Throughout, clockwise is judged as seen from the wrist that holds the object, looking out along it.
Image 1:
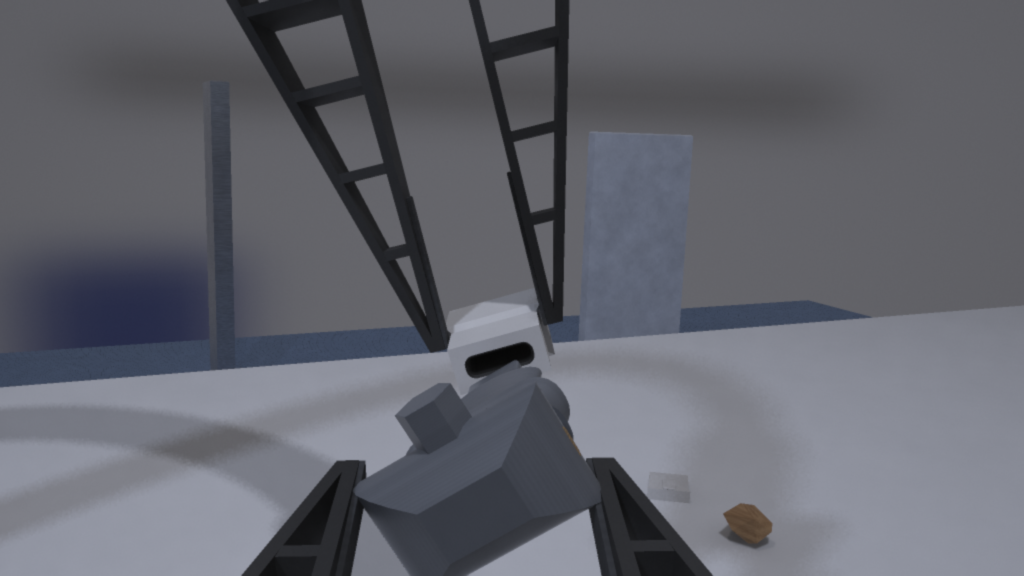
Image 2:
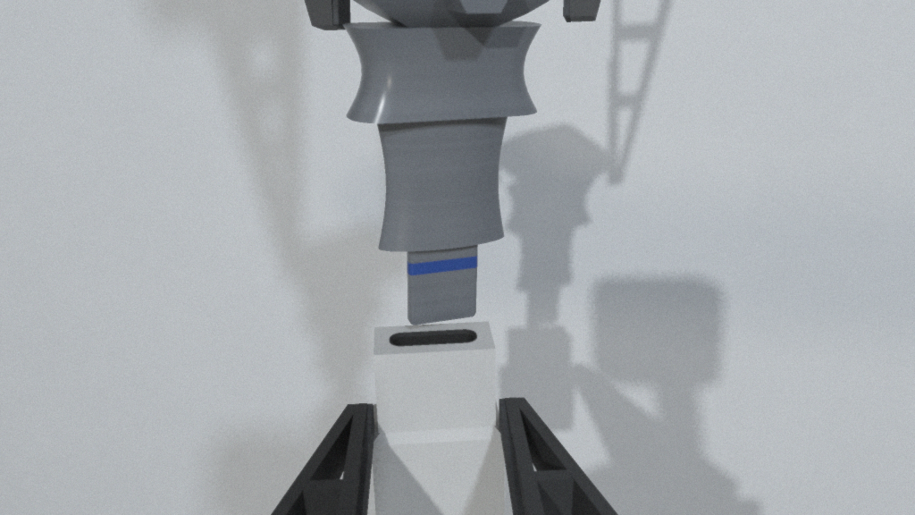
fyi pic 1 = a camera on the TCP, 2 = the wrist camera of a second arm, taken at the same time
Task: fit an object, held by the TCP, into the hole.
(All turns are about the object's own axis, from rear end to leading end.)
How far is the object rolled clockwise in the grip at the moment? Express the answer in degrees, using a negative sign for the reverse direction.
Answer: -32
